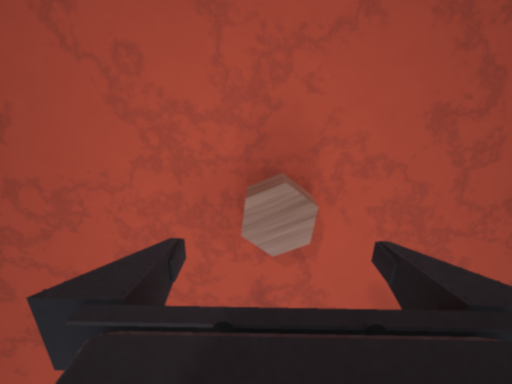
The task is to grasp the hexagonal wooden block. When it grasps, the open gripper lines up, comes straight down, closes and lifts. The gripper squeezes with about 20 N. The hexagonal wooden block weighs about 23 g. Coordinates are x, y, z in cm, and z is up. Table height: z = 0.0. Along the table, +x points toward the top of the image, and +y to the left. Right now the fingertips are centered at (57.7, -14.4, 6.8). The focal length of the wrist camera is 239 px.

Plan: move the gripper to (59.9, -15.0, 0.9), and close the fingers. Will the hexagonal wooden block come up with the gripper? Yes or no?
No

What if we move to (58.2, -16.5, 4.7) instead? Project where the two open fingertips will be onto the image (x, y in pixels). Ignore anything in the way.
(237, 216) and (397, 219)

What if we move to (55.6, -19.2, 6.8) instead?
(294, 288) and (469, 291)

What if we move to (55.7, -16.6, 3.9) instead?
(241, 250) and (383, 252)

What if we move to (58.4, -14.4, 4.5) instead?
(196, 211) and (355, 214)
